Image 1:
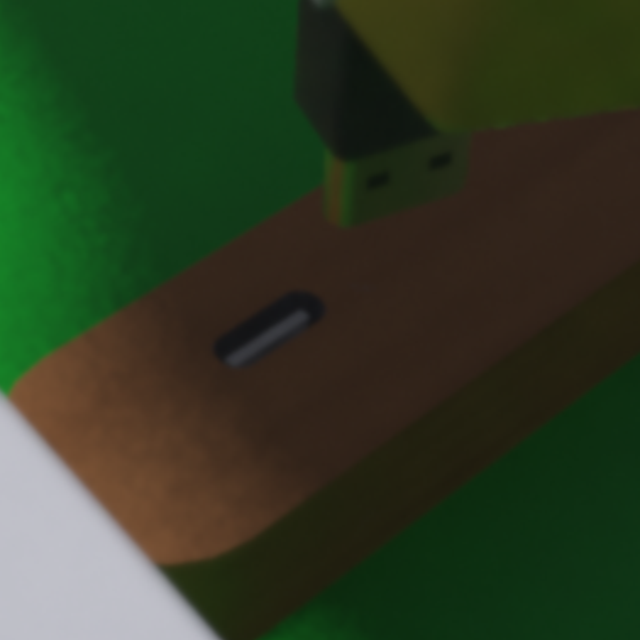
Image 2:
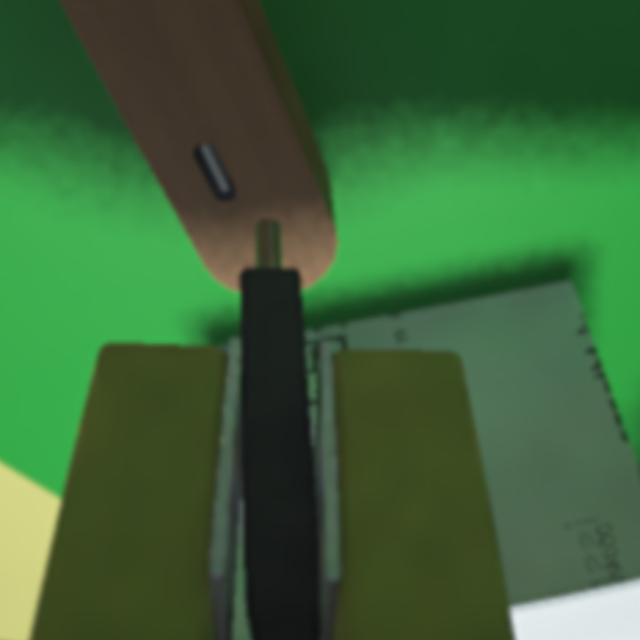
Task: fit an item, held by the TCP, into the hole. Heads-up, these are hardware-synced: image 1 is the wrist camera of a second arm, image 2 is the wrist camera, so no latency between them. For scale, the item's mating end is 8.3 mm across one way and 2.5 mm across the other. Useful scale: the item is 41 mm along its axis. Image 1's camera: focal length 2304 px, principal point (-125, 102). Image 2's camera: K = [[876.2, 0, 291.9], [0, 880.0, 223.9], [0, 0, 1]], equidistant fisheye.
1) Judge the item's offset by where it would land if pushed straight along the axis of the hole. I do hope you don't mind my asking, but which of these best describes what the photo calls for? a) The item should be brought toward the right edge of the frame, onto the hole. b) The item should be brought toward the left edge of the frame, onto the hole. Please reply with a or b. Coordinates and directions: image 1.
b

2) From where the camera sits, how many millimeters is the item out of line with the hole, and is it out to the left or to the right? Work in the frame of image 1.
5.3 mm, to the right

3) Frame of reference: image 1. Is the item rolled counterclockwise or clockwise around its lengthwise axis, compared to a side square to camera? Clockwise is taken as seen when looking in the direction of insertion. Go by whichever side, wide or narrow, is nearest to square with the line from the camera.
counterclockwise

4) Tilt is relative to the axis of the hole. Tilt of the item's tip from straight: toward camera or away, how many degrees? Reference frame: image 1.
Away, 5.2°

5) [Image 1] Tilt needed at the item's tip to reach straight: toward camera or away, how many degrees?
Toward, 5.2°

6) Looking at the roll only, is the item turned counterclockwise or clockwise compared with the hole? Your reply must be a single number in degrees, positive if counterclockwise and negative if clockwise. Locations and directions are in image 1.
-21.1

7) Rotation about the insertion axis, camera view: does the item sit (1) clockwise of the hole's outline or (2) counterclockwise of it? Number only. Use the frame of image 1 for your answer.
1

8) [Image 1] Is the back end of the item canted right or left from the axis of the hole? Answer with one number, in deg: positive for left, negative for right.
+5.2

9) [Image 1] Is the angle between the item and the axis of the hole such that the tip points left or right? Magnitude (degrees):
right, 5.2 deg

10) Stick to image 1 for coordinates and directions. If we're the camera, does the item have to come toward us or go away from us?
away from us

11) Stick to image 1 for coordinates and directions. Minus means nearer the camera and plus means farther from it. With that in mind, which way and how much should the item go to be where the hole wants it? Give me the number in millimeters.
+3.5 mm
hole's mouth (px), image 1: (269, 328)
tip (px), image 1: (393, 197)
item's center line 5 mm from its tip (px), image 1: (400, 133)
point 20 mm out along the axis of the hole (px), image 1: (319, 75)
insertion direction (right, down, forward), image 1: [-0.02, 0.75, 0.66]
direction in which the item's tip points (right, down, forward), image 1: [0.09, 0.71, 0.70]
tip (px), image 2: (267, 246)
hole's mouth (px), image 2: (215, 173)
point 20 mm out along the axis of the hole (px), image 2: (206, 294)
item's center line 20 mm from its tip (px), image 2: (274, 421)
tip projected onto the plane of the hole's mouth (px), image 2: (266, 156)
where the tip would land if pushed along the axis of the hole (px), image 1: (348, 389)

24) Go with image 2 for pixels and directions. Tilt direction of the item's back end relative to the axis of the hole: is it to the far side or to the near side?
far side
